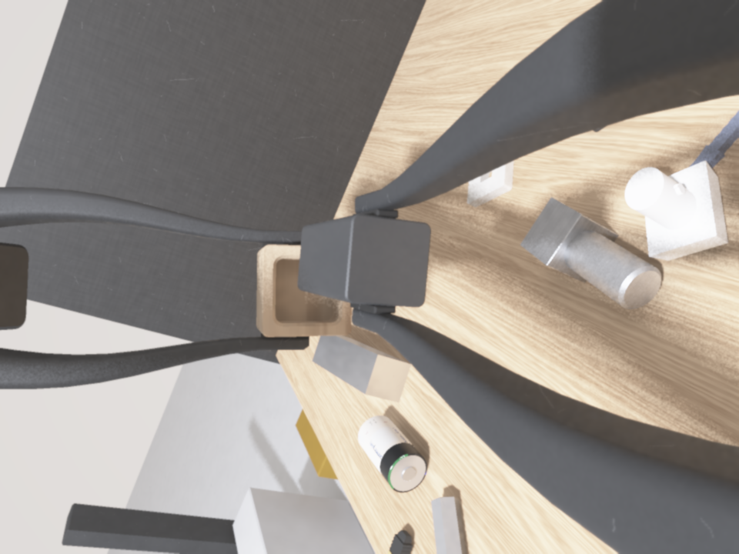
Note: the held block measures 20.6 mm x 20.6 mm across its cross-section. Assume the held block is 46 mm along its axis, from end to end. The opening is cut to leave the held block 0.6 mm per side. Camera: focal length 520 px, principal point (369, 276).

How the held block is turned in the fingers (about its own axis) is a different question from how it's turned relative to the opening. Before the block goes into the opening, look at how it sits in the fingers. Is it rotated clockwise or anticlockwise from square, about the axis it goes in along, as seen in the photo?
It's rotated clockwise from square.
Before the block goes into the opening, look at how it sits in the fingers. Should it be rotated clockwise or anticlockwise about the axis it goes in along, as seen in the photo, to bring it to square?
It should be rotated anticlockwise.
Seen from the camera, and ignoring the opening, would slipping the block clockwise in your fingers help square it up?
No
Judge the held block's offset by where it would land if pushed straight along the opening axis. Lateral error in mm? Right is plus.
5 mm
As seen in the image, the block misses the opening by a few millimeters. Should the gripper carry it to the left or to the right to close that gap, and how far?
To the left, 5 mm
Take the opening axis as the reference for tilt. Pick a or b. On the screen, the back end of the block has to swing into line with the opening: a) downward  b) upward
b
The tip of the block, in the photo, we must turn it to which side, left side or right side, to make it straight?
right
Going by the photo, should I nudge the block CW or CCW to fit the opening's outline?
Nudge it 4° CCW.
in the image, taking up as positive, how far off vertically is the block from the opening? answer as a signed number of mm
+10 mm
